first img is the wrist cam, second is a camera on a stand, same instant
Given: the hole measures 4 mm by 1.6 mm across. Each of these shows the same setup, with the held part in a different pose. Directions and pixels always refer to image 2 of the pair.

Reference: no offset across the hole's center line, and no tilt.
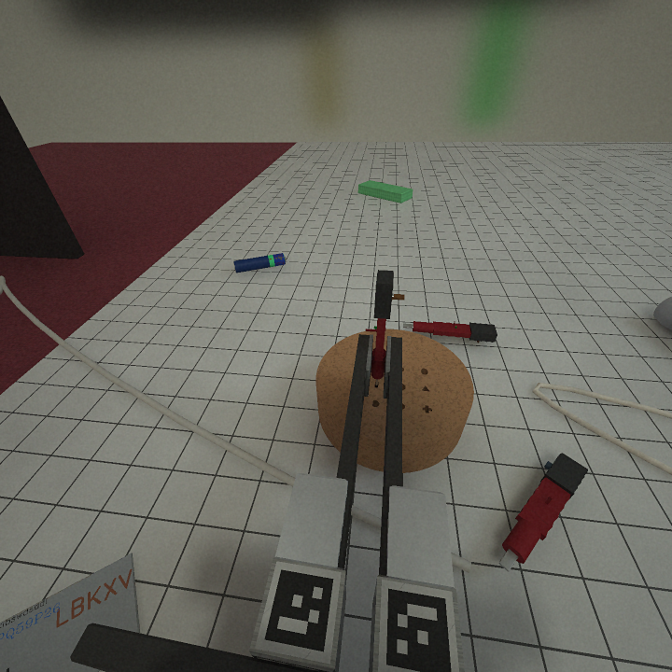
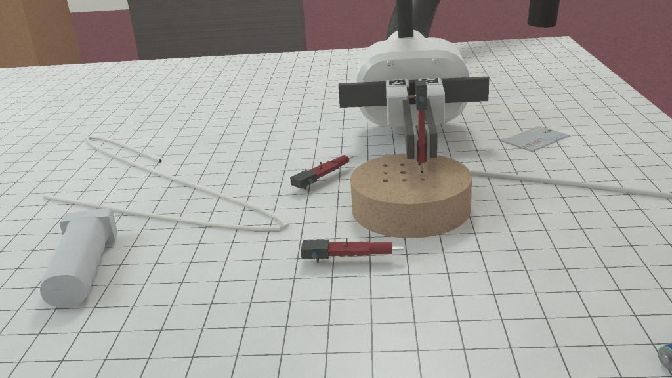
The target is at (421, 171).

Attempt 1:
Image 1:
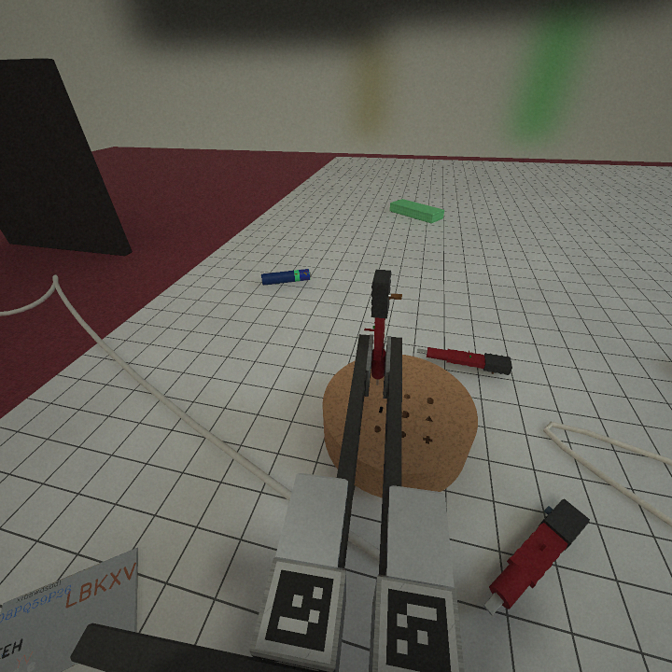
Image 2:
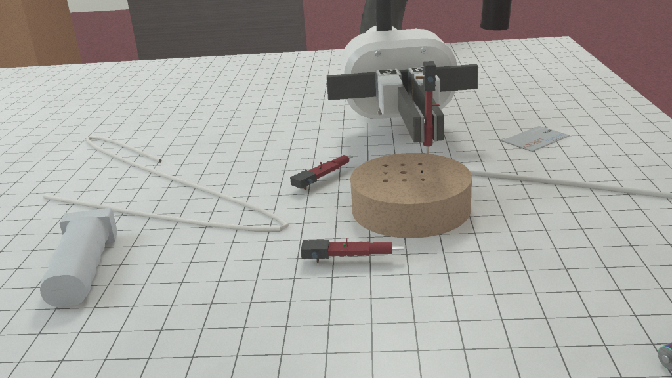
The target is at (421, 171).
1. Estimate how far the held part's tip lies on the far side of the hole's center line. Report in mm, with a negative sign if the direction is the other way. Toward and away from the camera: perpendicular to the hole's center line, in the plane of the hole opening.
-3.8
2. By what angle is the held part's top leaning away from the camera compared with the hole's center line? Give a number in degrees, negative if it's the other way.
1
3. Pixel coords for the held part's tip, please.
(427, 154)

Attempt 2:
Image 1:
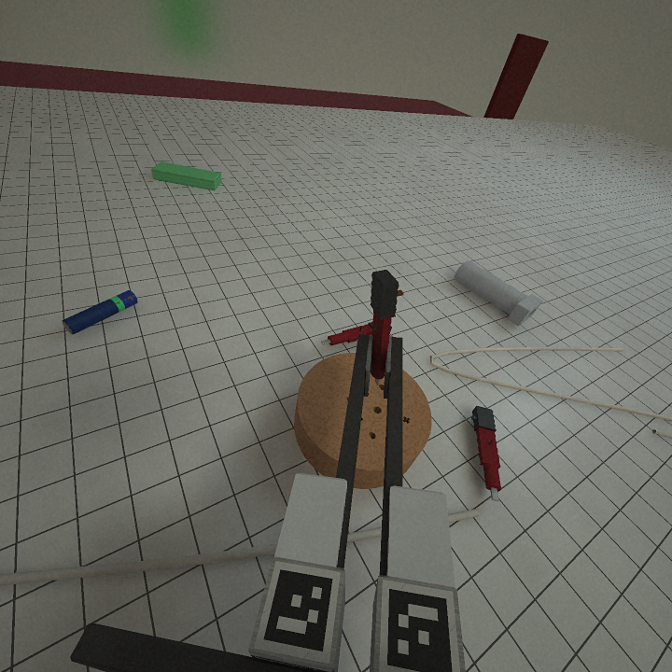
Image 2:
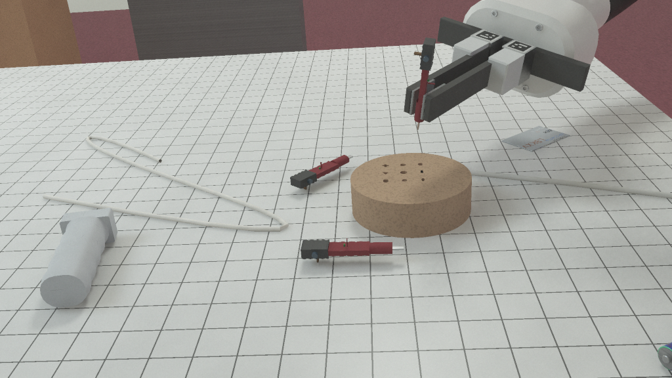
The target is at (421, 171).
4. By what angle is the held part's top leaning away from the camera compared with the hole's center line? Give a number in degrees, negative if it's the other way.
-9
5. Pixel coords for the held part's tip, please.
(418, 128)
